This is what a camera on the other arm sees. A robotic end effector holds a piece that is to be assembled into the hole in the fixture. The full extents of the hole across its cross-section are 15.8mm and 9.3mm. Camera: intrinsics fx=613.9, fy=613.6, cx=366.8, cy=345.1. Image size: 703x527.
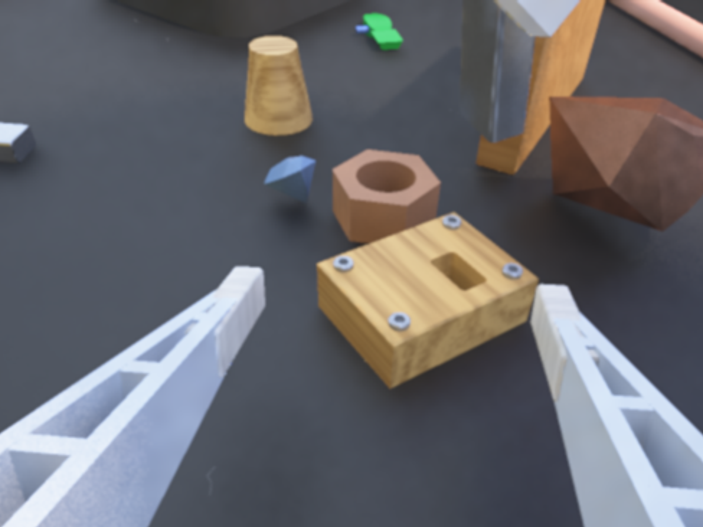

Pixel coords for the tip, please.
[490, 122]

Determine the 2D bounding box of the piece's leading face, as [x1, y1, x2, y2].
[457, 101, 526, 144]

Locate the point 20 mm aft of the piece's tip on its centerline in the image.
[497, 31]

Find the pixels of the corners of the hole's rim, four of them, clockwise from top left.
[428, 260], [453, 250], [489, 280], [463, 292]

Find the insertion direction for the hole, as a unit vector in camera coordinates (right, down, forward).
[-0.03, 0.69, 0.72]

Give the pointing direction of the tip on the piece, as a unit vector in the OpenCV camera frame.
[0.09, 0.63, 0.77]

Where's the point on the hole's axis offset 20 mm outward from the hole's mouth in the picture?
[468, 210]

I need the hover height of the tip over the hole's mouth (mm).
46 mm

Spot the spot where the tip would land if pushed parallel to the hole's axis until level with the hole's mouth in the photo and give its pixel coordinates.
[461, 279]

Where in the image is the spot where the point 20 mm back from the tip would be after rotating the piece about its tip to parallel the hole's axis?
[508, 27]

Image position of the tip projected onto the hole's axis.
[486, 114]

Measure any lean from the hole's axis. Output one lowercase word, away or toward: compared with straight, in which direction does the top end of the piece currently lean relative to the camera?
toward

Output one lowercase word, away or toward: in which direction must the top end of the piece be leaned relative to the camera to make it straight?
away

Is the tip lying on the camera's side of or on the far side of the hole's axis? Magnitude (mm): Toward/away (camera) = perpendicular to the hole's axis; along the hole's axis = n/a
Camera's side, 4 mm

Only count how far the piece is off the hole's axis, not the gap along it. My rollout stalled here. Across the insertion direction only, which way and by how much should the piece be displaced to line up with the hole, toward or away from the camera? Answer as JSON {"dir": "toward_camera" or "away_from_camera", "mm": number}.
{"dir": "away_from_camera", "mm": 4}

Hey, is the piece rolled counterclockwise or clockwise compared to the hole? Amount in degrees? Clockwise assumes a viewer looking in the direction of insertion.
Clockwise, 11.3°

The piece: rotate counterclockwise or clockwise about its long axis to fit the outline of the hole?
Counterclockwise

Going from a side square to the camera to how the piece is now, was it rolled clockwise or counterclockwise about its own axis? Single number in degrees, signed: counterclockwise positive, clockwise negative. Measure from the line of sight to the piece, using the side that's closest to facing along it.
31.5

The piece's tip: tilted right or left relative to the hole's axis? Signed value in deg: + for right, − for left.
5.8

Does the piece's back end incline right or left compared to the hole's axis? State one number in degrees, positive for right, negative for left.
-5.8
